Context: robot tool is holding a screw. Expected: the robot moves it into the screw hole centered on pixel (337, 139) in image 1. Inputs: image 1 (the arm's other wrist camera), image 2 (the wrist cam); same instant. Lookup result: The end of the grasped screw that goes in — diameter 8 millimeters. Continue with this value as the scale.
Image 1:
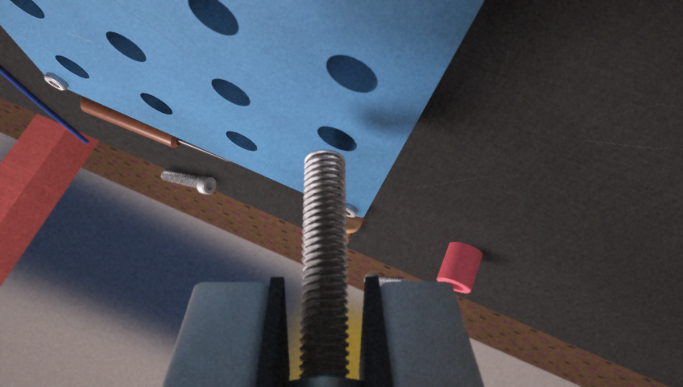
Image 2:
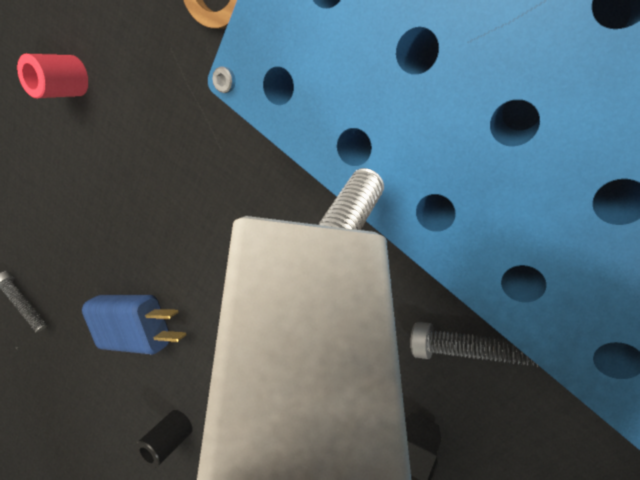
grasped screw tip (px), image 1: (324, 160)
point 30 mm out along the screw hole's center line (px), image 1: (277, 264)
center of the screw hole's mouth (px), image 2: (353, 147)
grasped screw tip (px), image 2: (368, 181)
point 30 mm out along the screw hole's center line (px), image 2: (291, 171)
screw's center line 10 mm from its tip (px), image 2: (350, 210)
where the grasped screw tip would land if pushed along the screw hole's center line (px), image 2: (382, 173)
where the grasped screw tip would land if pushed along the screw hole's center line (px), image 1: (344, 119)
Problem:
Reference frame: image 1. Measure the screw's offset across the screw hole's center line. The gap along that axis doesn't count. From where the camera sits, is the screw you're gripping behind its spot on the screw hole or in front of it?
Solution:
In front
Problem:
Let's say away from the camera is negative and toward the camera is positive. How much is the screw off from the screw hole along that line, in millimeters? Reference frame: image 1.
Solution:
+10 mm
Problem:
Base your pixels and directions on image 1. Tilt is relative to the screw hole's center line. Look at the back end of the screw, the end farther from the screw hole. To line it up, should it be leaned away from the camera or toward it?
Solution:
Away
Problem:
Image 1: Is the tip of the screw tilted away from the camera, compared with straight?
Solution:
Yes
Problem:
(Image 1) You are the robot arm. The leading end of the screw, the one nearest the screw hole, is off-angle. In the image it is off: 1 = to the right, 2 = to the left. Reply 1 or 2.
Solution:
2
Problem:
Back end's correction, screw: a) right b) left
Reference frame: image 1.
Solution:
b
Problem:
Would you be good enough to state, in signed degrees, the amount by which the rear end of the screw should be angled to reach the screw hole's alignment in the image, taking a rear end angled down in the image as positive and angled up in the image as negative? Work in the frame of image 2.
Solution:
-20.2°
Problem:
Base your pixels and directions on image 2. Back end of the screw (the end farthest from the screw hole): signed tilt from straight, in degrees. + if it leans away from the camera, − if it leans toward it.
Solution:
15.3°
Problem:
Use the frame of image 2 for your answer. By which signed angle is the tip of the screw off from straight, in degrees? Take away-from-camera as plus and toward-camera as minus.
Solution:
-15.3°
